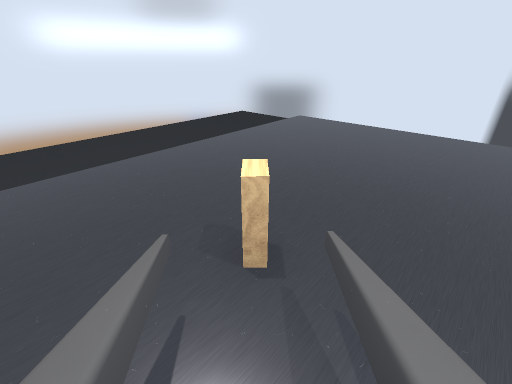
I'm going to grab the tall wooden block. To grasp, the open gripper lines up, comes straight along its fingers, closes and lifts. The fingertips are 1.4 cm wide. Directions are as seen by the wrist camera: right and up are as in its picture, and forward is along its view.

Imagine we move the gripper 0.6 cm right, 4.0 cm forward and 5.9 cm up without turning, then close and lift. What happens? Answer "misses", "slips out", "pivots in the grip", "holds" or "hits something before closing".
holds

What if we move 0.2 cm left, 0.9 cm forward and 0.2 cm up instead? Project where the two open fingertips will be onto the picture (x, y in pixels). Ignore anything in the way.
(171, 236) and (319, 233)

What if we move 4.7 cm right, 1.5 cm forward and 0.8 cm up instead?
(237, 226) and (380, 223)
